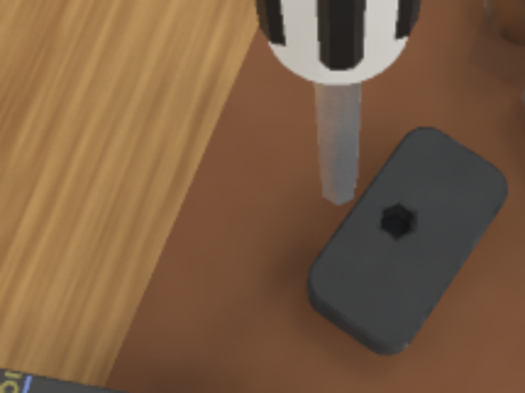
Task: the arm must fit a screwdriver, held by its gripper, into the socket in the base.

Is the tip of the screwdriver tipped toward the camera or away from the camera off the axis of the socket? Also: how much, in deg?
0°
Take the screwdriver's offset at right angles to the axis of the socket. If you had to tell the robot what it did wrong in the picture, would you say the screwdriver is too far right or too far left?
I'd say it's too far left.
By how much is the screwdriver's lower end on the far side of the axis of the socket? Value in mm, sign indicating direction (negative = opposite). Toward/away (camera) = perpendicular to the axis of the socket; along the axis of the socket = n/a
1.1
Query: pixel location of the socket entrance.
(397, 219)
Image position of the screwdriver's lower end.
(338, 189)
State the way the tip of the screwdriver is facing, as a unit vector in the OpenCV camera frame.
[0.01, 0.36, 0.93]
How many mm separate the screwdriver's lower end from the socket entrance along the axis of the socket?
8.5 mm
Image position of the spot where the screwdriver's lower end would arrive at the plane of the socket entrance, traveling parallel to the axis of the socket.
(337, 200)
